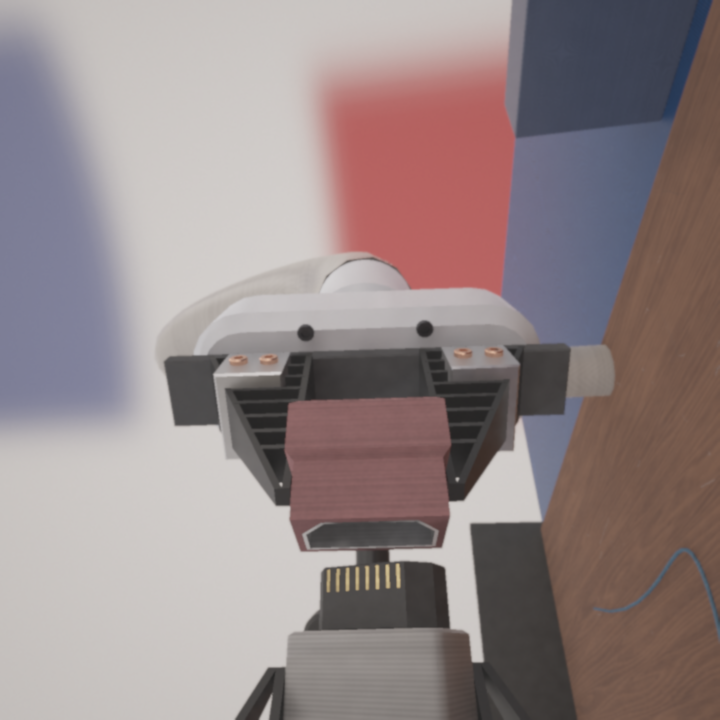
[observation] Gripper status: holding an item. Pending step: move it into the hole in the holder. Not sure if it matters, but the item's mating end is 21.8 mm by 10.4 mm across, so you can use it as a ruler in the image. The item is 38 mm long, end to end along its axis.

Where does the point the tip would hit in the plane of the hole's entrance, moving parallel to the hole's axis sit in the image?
(375, 541)

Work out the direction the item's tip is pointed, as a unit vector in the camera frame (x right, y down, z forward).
[-0.01, -0.87, 0.49]

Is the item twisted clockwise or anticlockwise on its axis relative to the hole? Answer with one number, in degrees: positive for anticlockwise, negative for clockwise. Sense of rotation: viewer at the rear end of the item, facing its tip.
26.8

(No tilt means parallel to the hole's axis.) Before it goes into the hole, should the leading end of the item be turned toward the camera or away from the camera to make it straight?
away

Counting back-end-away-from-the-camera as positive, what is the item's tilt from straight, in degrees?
10.2 degrees

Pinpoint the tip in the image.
(376, 567)

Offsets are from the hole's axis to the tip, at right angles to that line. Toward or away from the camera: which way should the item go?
Toward the camera

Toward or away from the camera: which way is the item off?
Away from the camera

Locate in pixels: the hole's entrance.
(370, 535)

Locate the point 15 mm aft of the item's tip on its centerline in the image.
(378, 667)

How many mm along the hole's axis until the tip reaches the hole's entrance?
4.6 mm
